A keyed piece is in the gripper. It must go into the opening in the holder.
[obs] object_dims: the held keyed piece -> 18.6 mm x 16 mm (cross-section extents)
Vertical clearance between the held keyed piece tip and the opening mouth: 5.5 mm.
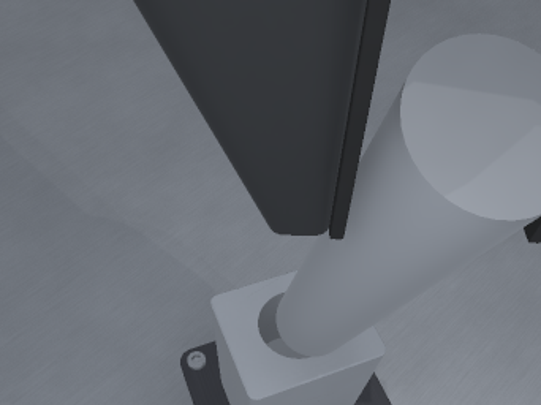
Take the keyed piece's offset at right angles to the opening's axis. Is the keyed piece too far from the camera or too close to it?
Too close to the camera, by 1.6 mm.
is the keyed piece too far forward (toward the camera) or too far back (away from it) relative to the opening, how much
too far forward, 1.6 mm
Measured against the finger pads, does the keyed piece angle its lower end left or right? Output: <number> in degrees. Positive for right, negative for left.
-8
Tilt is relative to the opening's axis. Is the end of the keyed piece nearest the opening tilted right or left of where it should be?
left
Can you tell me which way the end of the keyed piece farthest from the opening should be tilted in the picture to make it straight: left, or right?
Left
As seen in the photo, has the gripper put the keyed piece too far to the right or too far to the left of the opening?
It has put it too far to the right.
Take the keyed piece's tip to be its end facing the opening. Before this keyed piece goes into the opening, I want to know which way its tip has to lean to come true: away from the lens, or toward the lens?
Toward the lens
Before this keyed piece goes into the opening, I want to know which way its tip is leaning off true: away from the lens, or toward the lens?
Away from the lens
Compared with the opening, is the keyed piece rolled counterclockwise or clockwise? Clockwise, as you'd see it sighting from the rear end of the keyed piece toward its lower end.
clockwise
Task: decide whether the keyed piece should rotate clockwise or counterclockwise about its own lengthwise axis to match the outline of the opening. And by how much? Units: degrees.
23° counterclockwise
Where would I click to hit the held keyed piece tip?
(313, 319)
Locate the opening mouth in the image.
(297, 323)
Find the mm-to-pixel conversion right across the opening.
4.4
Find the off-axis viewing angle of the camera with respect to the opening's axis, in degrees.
31
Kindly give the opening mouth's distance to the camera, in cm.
10.2 cm
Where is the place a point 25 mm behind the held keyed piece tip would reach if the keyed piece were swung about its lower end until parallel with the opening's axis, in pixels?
(333, 238)
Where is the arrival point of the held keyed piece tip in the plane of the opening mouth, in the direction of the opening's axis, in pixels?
(309, 332)
